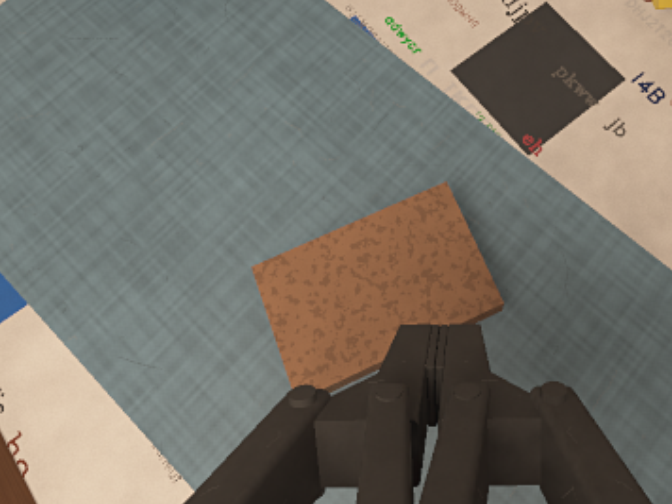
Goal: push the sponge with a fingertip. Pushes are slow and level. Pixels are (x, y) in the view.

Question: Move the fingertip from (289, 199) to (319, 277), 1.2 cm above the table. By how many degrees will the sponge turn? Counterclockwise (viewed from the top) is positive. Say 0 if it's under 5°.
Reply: 29

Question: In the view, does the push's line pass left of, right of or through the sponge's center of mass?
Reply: Left of it

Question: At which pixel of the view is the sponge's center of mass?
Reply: (381, 289)

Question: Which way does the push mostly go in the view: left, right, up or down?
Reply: down
